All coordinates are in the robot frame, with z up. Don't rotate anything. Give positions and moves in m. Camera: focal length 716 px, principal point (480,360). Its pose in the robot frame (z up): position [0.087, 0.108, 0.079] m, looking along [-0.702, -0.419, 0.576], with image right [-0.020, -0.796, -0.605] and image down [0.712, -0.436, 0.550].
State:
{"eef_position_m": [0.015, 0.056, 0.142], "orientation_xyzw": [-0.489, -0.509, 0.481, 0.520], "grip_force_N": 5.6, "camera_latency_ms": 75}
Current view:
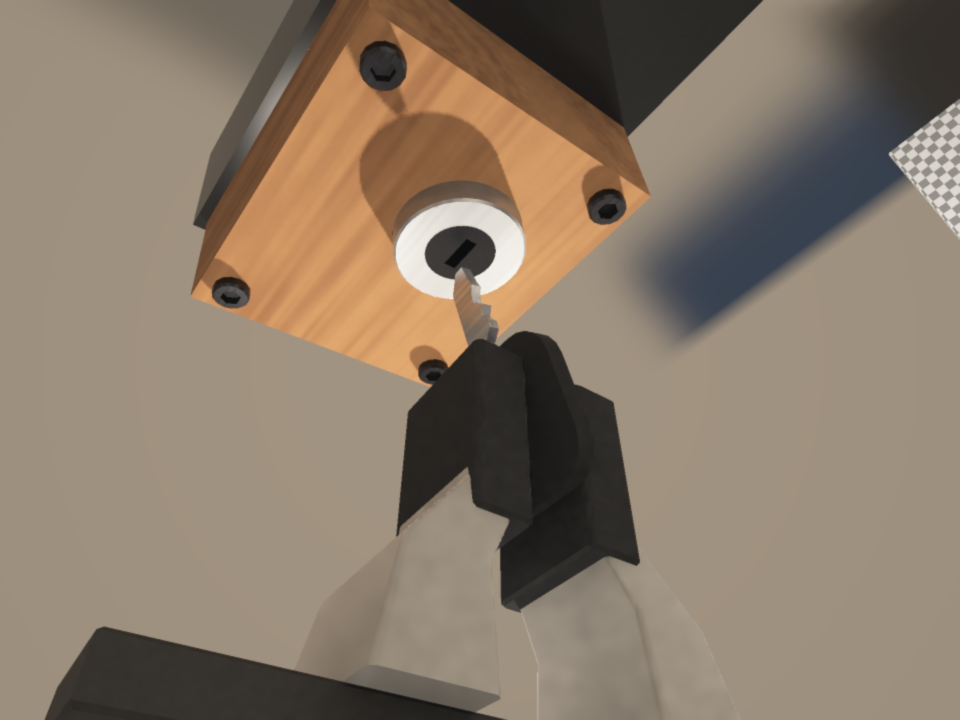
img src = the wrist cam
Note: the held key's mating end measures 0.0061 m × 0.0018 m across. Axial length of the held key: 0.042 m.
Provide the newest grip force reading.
5.6 N
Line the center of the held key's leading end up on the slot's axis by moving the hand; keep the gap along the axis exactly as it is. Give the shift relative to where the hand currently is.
[0.000, 0.000, 0.000]
